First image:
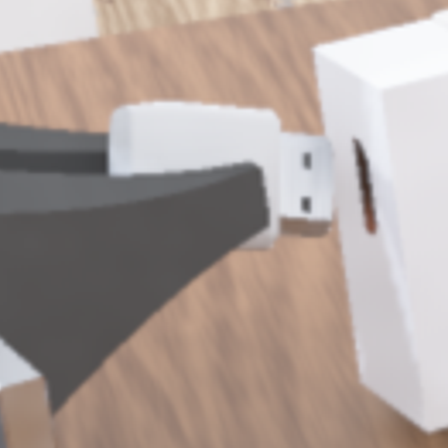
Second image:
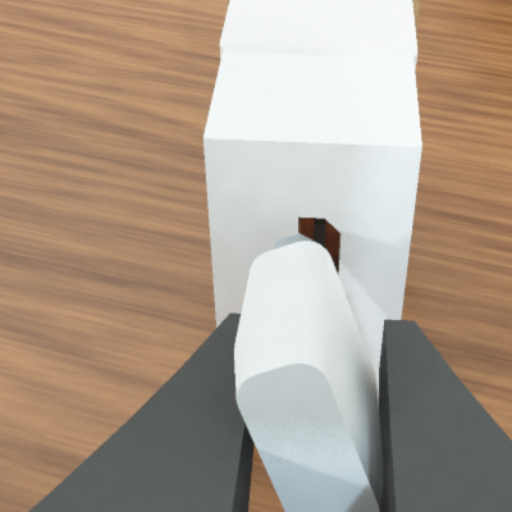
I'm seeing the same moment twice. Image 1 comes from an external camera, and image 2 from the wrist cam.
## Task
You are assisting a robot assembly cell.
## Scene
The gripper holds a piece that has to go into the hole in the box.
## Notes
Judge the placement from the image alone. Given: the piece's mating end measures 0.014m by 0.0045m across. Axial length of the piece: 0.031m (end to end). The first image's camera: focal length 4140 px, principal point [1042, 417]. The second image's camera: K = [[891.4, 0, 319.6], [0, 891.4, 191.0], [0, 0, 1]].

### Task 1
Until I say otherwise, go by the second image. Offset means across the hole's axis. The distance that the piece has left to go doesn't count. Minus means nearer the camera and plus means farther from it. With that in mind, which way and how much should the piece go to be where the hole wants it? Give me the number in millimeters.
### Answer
+1.7 mm

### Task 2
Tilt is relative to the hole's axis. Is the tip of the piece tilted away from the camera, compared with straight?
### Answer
Yes

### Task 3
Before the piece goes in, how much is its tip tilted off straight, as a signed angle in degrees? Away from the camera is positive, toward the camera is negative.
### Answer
+19°

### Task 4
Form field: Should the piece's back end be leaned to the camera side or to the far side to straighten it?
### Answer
The back end should be leaned 19° to the far side.

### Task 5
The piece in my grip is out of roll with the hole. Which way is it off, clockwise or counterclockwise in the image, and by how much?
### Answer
Counterclockwise, by 21°.

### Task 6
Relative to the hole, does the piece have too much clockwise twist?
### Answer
No.

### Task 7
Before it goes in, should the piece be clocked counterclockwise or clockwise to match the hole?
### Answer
clockwise
